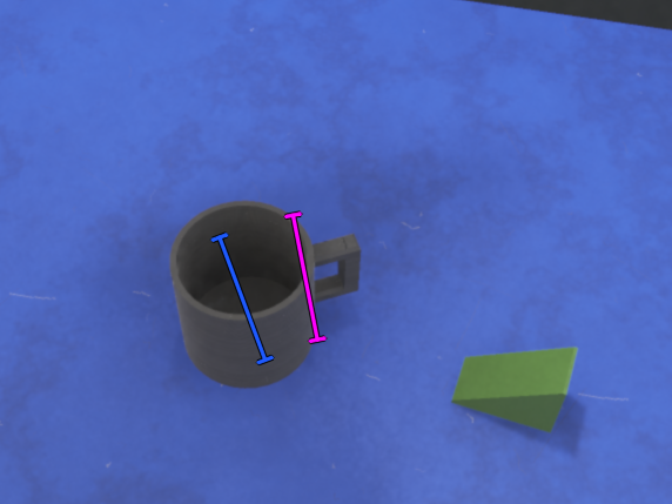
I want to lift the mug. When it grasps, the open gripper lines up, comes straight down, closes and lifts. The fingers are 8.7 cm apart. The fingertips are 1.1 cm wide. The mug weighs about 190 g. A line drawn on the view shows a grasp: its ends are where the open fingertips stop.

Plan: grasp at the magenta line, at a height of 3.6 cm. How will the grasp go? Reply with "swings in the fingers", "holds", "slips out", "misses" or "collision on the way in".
holds
